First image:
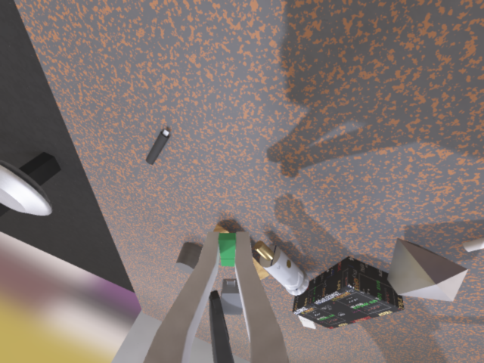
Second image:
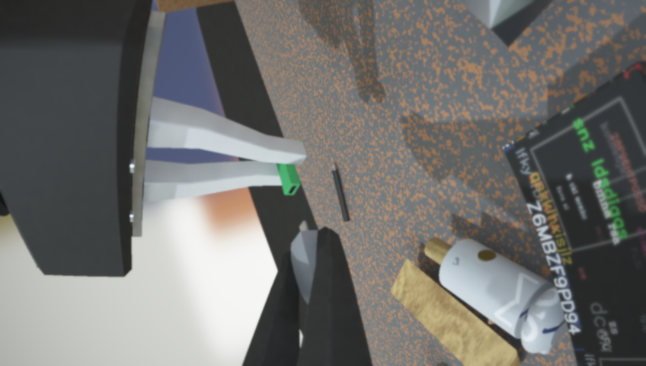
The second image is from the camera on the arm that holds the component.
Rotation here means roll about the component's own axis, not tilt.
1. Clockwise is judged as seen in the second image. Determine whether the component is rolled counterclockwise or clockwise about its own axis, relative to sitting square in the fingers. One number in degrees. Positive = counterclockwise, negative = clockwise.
23
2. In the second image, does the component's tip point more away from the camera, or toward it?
Away
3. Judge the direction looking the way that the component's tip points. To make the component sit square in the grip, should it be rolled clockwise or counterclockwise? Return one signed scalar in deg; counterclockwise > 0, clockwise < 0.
-23
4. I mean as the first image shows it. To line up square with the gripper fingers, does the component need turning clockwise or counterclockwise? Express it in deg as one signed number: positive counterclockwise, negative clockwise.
23
